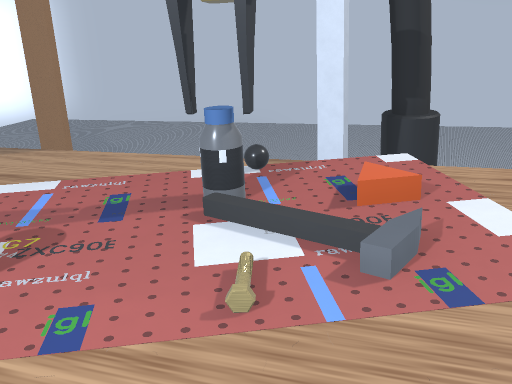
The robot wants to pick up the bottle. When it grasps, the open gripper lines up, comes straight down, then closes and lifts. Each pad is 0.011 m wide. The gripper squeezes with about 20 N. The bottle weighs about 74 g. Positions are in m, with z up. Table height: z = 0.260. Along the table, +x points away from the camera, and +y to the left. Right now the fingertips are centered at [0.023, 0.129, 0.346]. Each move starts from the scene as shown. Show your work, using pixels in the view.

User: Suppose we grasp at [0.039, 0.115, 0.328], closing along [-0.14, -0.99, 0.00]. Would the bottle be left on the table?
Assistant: Open fingertips: [211, 128] and [261, 127]
Their height above the table: 0.068 m
Way in: a finger hits the bottle at [208, 106].
Answer: Yes.

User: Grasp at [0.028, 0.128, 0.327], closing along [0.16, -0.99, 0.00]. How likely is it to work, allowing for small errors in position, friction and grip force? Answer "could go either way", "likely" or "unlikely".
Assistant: Open fingertips: [196, 133] and [247, 130]
Their height above the table: 0.067 m
Way in: clear.
The fingers overlap it by 0.023 m from their tips.
Width at the pads: 0.036 m
Once gripped, the pads press on it about 30° from head-on.
Weight: about 74 g
Center of mass: [222, 159], 0.000 m horizontally from the middle of where it's gripped
The pads can hold that.
Answer: likely

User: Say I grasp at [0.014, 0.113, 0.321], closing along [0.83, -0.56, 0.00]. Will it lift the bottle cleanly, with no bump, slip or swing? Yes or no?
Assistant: Open fingertips: [221, 146] and [252, 135]
Their height above the table: 0.061 m
Way in: clear.
The fingers overlap it by 0.010 m from their tips.
They meet a corner or a slope.
That's too steep for friction to hold.
Answer: No
